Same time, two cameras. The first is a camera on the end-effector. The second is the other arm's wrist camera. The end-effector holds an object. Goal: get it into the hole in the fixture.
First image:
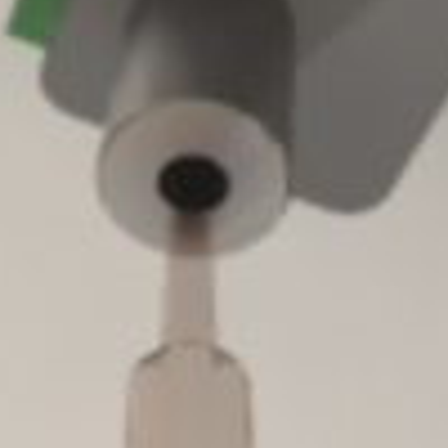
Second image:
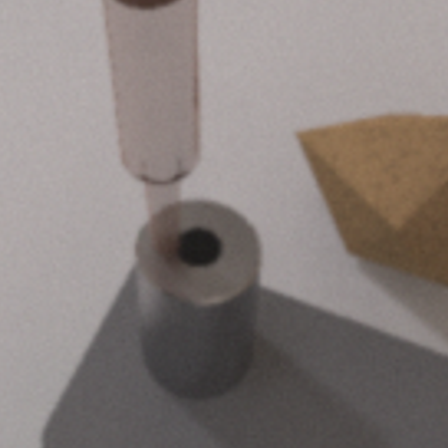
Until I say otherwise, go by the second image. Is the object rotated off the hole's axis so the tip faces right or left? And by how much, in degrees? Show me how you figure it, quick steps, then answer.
Tip at (166, 243)
30 mm back along its center line: (157, 106)
If it were straight, that would be at (163, 93)
The difference has a component of 5.7 px left
At about 8.26 px/mm, that's 5.7 / 8.26 = 0.7 mm
Its tail end leans asin(0.7 / 30) = 1° that way, so its tip points right
Answer: Right, 1 degree
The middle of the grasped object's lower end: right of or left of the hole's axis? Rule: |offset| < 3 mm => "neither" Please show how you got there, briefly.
Tip at (166, 243), hole at (198, 247)
Gap along the axis ≈ 0.3 mm
Pushed straight in, it lands at (166, 244)
Its miss has a component of 32.5 px left
Scale that way ≈ 7.01 px/mm
Offset = 32.5 / 7.01 = 4.6 mm
Answer: Left
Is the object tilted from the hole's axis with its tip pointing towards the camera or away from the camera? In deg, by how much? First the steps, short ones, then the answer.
Tip at (166, 243)
30 mm back along its center line: (157, 106)
If it were straight, that would be at (163, 93)
The difference has a component of 12.1 px towards the camera
At about 5.87 px/mm, that's 12.1 / 5.87 = 2.1 mm
Its tail end leans asin(2.1 / 30) = 4° that way, so its tip points away from the camera
Answer: Away, 4 degrees
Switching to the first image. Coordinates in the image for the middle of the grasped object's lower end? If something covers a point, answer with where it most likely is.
(189, 226)
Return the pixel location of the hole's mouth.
(193, 184)
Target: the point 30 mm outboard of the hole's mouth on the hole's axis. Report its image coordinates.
(166, 418)
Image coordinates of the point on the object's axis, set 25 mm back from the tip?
(189, 422)
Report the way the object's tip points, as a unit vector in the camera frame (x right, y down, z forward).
[0.02, -0.60, 0.80]
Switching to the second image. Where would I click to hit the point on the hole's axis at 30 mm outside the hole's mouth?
(201, 98)
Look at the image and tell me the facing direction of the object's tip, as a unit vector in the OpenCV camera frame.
[0.08, 0.71, 0.70]
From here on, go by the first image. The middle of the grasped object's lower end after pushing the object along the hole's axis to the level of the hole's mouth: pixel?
(189, 224)
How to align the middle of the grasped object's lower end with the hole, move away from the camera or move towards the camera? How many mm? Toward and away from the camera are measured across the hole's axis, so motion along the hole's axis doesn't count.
Towards, 4.7 mm
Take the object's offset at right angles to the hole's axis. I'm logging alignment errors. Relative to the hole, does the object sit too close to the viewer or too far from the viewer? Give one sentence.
It sits too far from the viewer.
